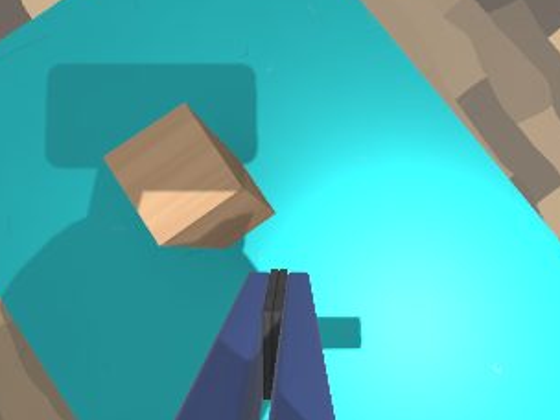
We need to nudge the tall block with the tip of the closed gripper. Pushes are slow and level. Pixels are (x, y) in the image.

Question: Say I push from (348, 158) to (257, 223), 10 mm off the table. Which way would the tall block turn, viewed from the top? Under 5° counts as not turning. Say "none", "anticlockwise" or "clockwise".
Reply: clockwise
